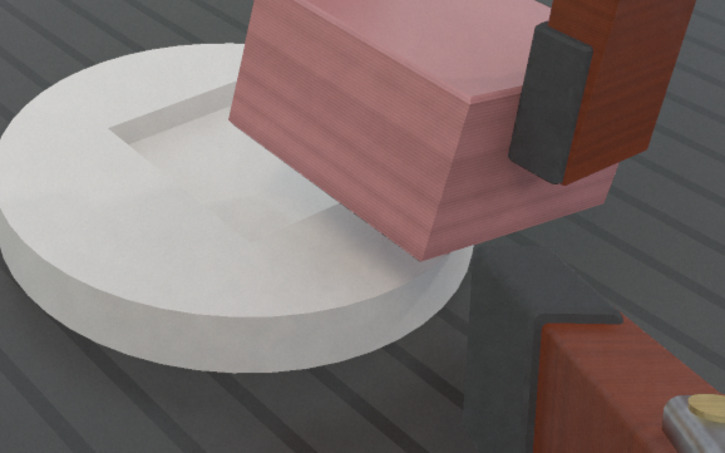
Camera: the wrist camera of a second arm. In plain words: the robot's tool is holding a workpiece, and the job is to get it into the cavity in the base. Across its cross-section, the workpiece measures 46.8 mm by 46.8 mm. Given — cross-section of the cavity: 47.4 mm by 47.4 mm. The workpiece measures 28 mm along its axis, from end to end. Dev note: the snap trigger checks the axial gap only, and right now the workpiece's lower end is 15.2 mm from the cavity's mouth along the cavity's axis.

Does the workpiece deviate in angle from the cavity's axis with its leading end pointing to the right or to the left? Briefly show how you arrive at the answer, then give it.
Leading end at (412, 164)
20 mm back along its center line: (442, 62)
If it were straight, that would be at (423, 65)
The difference has a component of 19.2 px to the right
At about 6.12 px/mm, that's 19.2 / 6.12 = 3.1 mm
Its top leans asin(3.1 / 20) = 9° that way, so its leading end points to the left
Answer: Left

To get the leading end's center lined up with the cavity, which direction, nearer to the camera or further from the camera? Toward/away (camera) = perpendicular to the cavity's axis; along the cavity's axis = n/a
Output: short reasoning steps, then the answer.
Leading end at (412, 164), cavity at (268, 143)
Gap along the axis ≈ 15.2 mm
Pushed straight in, it lands at (404, 234)
Its miss has a component of 78.6 px nearer to the camera
Scale that way ≈ 2.96 px/mm
Offset = 78.6 / 2.96 = 26.6 mm
Answer: Further

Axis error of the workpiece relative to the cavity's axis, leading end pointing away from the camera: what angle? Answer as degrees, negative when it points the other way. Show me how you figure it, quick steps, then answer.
Leading end at (412, 164)
20 mm back along its center line: (442, 62)
If it were straight, that would be at (423, 65)
The difference has a component of 6.2 px further from the camera
At about 2.88 px/mm, that's 6.2 / 2.88 = 2.2 mm
Its top leans asin(2.2 / 20) = 6° that way, so its leading end points nearer to the camera
Answer: -6

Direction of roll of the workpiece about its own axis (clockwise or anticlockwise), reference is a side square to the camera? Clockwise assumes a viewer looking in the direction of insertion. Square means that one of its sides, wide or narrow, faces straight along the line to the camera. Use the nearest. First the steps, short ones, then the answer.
Across its leading end, its midline runs from (324, 106) to (513, 232)
Square to the camera, that would run from (287, 128) to (543, 203)
So it's rolled about 36° clockwise
Answer: Clockwise

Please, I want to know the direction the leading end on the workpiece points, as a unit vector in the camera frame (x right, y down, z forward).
[-0.16, 0.89, 0.42]
